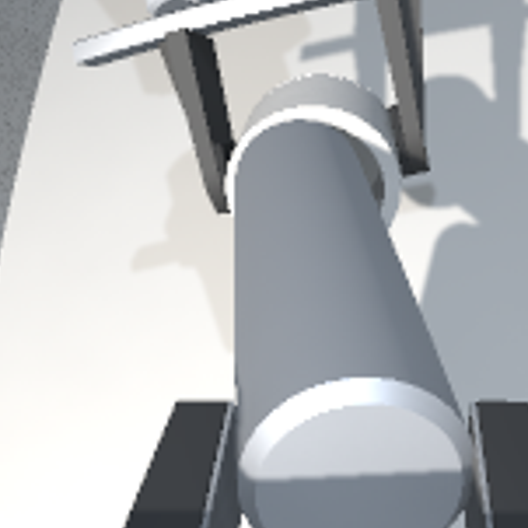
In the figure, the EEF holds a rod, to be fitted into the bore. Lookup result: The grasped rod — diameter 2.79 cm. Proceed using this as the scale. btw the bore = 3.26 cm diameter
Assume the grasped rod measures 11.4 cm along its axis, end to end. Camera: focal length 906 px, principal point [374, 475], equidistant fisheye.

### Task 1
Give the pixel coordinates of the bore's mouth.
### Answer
[313, 189]
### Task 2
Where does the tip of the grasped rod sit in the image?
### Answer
[297, 177]
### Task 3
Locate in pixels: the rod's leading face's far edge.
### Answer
[288, 225]
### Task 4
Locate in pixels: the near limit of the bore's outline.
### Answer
[326, 123]
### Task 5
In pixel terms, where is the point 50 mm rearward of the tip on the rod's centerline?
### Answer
[314, 265]
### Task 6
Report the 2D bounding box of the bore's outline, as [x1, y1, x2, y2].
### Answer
[242, 122, 384, 252]
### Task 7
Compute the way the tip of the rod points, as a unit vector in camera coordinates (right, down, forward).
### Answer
[-0.13, -0.60, 0.79]
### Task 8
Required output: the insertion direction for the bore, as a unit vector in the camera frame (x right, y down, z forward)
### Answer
[0.01, -0.64, 0.76]
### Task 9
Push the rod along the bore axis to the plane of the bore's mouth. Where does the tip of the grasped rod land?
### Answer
[299, 170]
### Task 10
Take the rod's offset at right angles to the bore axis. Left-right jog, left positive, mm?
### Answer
-4.0 mm
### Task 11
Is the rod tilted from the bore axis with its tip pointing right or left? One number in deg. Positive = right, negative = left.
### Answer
-7
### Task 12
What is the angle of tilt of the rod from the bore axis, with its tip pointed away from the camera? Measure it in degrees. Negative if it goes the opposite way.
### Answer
5
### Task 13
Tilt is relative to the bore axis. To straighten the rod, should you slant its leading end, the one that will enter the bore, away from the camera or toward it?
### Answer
toward
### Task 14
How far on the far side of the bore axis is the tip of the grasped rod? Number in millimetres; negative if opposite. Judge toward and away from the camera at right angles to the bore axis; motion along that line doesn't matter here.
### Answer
-3.9
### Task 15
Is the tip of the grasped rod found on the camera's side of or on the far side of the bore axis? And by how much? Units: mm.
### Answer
camera's side, 3.9 mm
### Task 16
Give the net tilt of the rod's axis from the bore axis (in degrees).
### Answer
9°
